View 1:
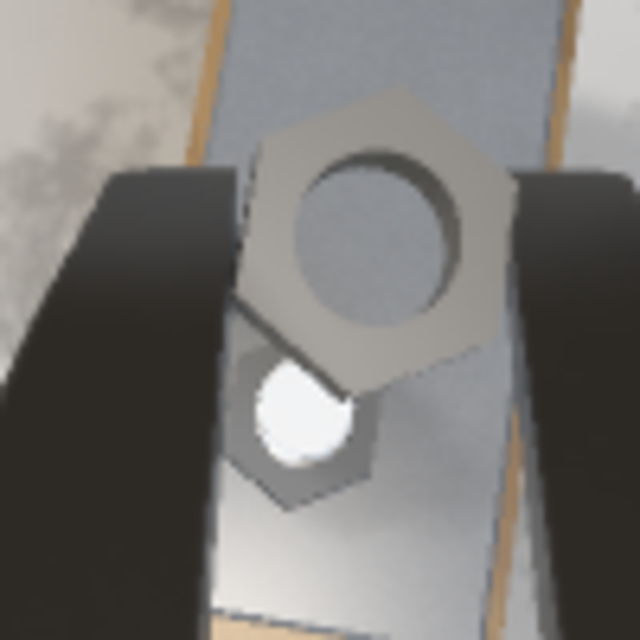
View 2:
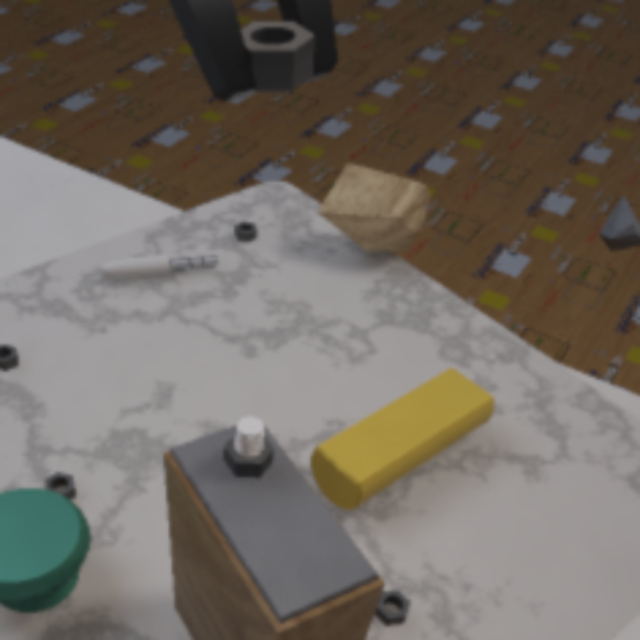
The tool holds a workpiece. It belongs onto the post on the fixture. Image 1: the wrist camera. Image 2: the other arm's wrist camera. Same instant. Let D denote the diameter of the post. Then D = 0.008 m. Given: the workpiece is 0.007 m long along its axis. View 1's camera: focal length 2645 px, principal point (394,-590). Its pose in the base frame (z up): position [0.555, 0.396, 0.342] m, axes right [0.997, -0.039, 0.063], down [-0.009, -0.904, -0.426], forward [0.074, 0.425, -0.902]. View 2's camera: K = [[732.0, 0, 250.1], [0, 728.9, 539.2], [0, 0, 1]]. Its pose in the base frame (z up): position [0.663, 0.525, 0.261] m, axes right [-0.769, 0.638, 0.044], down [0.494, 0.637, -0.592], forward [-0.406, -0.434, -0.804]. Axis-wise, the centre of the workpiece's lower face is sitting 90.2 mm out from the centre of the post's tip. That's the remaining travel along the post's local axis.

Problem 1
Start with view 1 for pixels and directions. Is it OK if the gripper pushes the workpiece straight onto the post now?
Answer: No. Tilt the workpiece's tail end 3° left and 2° up in the image, pivoting on its bottom. Then push it straight on.
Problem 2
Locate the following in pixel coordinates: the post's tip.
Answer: (306,406)
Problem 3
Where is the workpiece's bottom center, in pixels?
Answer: (363,251)
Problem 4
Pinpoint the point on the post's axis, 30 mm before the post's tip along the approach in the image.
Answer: (320,369)
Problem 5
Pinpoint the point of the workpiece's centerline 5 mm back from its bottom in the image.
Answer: (374,241)
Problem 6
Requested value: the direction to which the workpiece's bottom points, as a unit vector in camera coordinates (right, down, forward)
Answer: [-0.11, 0.39, 0.91]
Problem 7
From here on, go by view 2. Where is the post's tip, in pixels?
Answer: (250,425)
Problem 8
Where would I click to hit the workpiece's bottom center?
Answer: (272,77)
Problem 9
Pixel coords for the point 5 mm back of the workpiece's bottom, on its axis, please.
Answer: (272,47)
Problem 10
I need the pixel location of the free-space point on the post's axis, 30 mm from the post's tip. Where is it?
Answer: (255,340)
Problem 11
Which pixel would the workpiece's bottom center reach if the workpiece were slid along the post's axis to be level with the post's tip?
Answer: (250,425)
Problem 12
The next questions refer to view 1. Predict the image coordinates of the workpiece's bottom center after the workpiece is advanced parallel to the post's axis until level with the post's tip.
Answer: (305,405)
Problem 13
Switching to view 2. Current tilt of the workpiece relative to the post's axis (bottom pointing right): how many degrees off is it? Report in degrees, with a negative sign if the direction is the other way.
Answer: +4
